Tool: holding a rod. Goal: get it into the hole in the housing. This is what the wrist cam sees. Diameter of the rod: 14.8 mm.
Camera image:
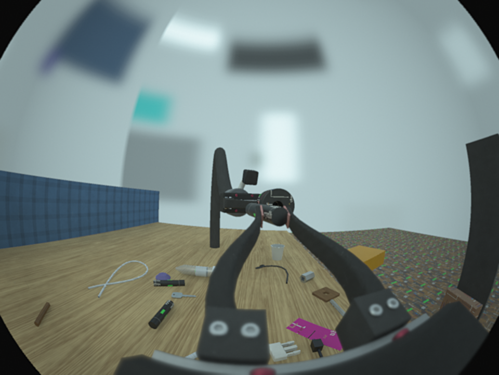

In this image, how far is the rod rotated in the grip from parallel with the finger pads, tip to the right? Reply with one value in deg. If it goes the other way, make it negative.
-16

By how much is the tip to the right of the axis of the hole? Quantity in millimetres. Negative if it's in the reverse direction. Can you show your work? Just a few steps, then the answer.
Tip at (251, 209), hole at (277, 206)
Gap along the axis ≈ 16.6 mm
Pushed straight in, it lands at (249, 208)
Its miss has a component of 28.2 px to the left
Scale that way ≈ 0.79 px/mm
Offset = 28.2 / 0.79 = 35.7 mm
Final answer: -35.7

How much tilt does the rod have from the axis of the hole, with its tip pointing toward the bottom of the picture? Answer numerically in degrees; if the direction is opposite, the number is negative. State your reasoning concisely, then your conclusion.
Tip at (251, 209)
50 mm back along its center line: (269, 214)
If it were straight, that would be at (262, 213)
The difference has a component of 1.4 px toward the bottom of the picture
At about 1.19 px/mm, that's 1.4 / 1.19 = 1.2 mm
Its tail end leans asin(1.2 / 50) = 1° that way, so its tip points toward the top of the picture
Final answer: -1

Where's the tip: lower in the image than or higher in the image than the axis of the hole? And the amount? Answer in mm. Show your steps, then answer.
Tip at (251, 209), hole at (277, 206)
Gap along the axis ≈ 16.6 mm
Pushed straight in, it lands at (249, 208)
Its miss has a component of 1.4 px toward the bottom of the picture
Scale that way ≈ 0.81 px/mm
Offset = 1.4 / 0.81 = 1.7 mm
Final answer: 1.7 mm lower

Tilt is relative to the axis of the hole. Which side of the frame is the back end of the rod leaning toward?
Right

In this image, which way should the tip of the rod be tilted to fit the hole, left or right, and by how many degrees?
Right, 8 degrees
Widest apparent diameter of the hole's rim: 12 px
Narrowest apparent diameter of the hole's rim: 12 px
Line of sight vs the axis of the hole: 19°
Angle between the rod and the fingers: 23°
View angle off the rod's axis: 18°
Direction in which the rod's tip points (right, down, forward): [-0.29, 0.04, 0.96]
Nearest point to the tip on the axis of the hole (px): (282, 207)
